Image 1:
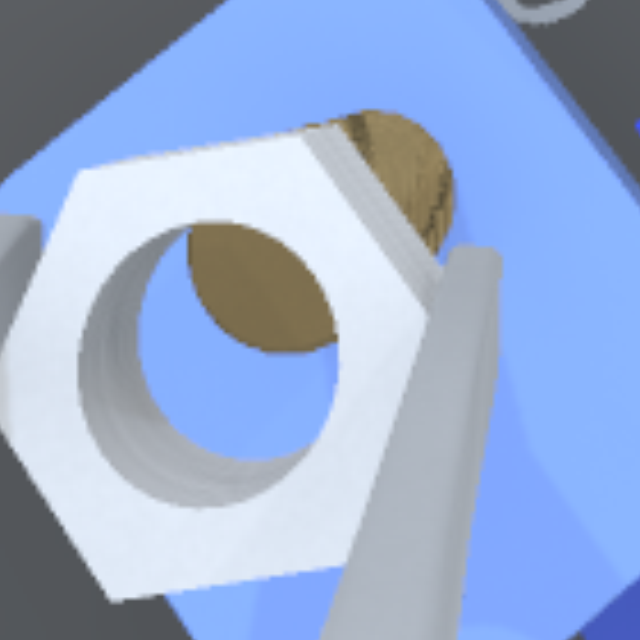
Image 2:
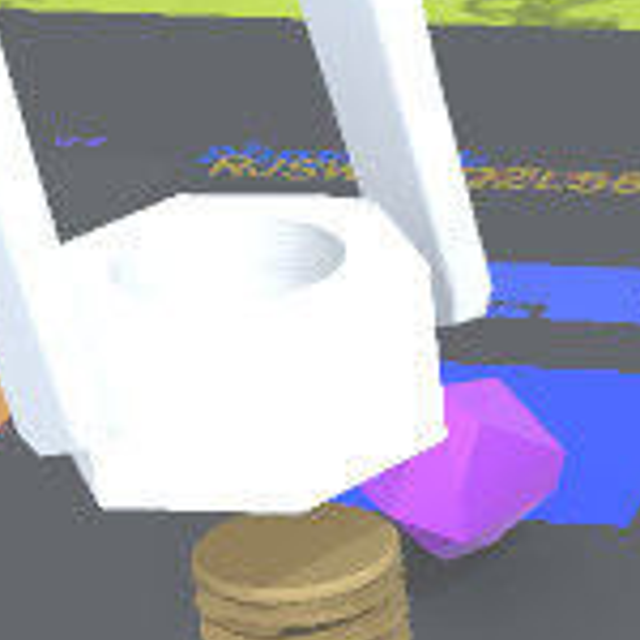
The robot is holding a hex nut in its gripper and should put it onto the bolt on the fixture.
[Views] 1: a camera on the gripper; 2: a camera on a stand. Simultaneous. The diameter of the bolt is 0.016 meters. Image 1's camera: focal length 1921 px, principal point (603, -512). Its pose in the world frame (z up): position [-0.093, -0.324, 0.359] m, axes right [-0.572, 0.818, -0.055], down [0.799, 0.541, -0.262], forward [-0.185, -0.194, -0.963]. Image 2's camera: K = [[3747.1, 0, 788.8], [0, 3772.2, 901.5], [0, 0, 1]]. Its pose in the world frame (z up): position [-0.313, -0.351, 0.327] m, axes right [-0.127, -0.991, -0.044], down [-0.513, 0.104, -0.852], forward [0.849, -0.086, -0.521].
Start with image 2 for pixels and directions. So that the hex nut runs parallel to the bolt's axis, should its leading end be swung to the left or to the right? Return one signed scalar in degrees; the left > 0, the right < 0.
0
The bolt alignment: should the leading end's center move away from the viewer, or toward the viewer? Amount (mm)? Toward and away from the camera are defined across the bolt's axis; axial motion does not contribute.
toward, 4.3 mm
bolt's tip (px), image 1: (286, 244)
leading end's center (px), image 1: (256, 328)
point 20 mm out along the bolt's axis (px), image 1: (220, 280)
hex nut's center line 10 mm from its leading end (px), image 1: (221, 352)
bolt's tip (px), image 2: (294, 544)
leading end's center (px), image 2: (250, 436)
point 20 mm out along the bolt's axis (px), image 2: (262, 287)
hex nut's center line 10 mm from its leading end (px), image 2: (233, 308)
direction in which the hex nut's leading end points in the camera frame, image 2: [0.04, 0.85, 0.52]
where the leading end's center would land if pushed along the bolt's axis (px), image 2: (261, 522)
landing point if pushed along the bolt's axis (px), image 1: (278, 313)
